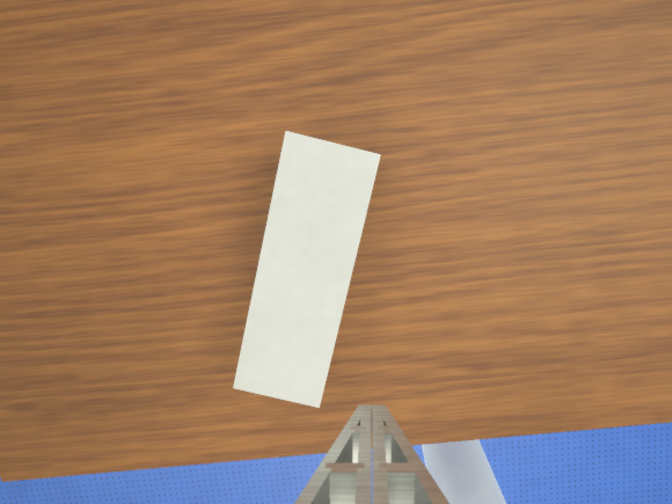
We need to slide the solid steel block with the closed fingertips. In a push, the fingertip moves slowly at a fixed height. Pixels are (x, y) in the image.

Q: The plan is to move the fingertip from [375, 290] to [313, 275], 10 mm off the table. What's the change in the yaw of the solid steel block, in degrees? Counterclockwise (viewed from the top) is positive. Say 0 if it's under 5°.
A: -11
